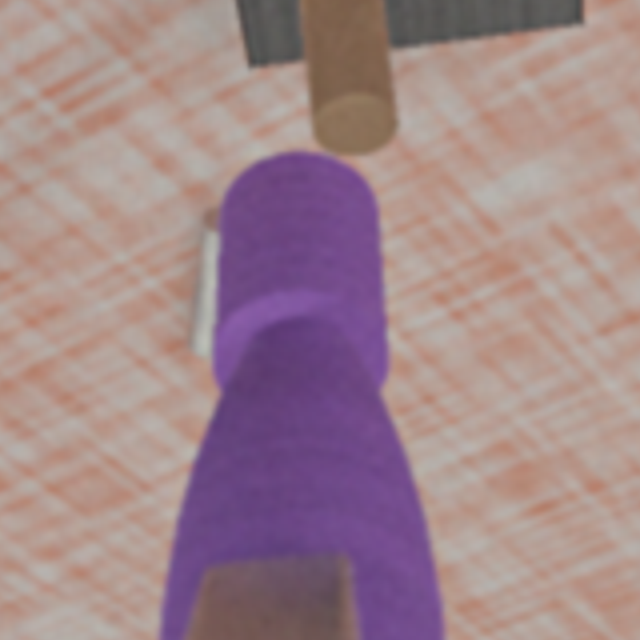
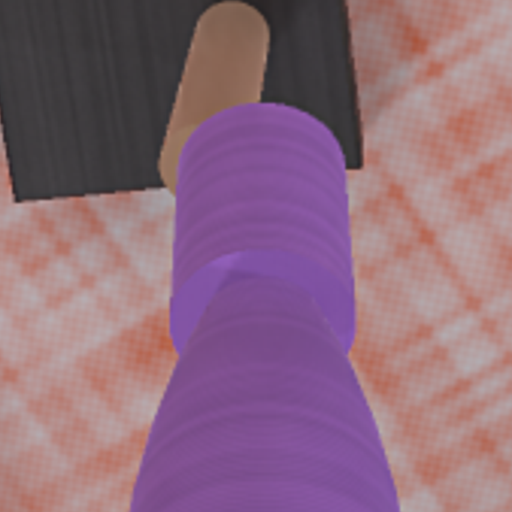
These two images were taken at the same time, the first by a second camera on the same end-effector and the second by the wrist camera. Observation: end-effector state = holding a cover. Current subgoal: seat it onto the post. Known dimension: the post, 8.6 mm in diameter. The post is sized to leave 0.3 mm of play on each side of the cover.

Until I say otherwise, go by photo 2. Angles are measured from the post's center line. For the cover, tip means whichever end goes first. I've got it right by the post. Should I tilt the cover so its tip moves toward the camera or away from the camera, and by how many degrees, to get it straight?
Tip away from the camera, 13°
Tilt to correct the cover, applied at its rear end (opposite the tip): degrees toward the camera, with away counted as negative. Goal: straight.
13°
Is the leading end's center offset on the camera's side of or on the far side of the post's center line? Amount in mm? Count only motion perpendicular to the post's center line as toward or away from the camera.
Camera's side, 3.8 mm
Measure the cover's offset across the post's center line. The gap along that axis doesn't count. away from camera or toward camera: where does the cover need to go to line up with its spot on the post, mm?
away from camera, 3.8 mm
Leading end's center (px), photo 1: [299, 216]
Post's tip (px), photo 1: [355, 126]
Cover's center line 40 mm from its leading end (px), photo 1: [301, 511]
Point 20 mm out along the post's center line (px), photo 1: [372, 284]
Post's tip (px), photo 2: [204, 165]
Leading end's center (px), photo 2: [261, 171]
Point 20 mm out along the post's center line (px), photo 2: [186, 248]
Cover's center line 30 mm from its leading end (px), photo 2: [263, 390]
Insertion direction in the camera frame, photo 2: [0.07, -0.31, 0.95]
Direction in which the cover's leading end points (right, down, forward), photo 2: [0.01, -0.52, 0.85]
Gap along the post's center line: 8.9 mm
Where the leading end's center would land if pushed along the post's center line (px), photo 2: [266, 138]
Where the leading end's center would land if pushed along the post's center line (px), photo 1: [294, 149]
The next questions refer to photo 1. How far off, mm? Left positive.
6.1 mm
